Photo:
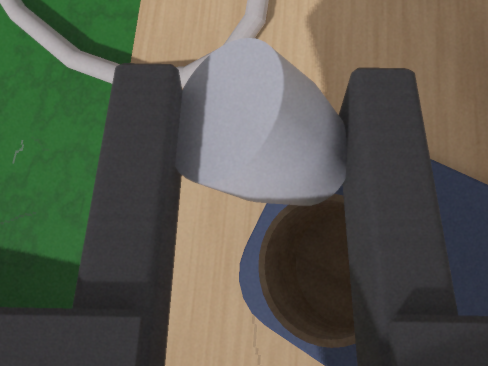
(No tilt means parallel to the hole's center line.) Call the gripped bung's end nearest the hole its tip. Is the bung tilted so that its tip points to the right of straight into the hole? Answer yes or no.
yes
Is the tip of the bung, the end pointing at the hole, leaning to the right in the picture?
Yes
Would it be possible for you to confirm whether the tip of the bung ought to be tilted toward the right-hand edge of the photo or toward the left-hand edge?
It ought to be tilted toward the left-hand edge.
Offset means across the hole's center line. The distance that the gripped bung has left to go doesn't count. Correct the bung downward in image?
Yes
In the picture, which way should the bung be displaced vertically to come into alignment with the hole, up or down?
Down
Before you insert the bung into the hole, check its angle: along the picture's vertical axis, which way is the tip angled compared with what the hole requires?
Down
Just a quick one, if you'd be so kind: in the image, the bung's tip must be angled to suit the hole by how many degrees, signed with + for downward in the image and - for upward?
-12°
